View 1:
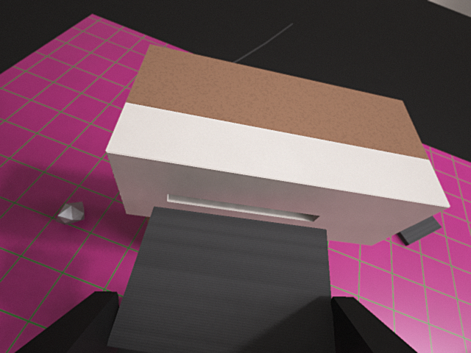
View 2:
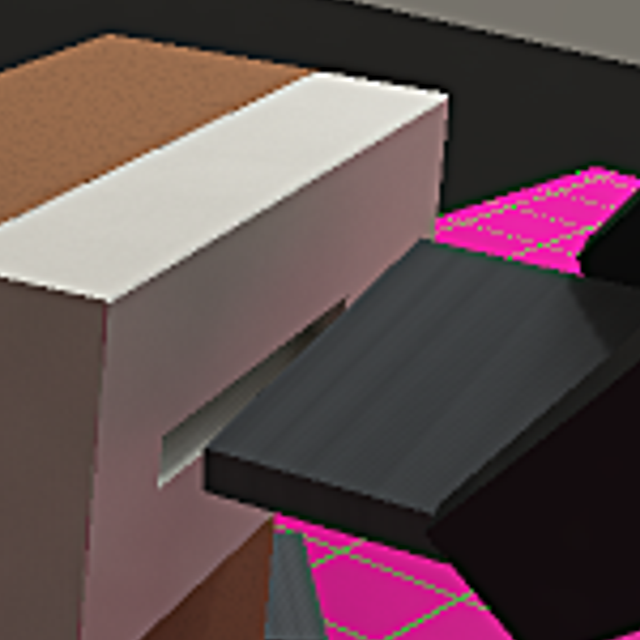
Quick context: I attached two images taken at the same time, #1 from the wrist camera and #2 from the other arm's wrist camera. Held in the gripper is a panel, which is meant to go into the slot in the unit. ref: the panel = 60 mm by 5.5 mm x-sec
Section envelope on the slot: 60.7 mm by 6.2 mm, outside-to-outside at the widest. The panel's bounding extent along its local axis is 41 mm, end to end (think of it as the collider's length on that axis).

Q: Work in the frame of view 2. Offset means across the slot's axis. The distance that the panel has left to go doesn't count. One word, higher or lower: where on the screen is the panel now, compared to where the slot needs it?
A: higher
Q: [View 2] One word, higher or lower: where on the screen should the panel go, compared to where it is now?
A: lower
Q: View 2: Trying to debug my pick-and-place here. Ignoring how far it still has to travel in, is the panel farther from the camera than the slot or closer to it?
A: Closer
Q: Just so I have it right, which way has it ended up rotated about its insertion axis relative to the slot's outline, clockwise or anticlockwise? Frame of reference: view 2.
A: Anticlockwise
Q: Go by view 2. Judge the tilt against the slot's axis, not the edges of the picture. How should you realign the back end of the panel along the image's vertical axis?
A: Tilt it up
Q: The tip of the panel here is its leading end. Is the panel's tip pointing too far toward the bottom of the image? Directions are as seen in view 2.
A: No
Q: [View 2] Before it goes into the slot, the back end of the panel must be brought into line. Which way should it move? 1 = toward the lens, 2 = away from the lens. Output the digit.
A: 2
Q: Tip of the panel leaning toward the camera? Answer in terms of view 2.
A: No
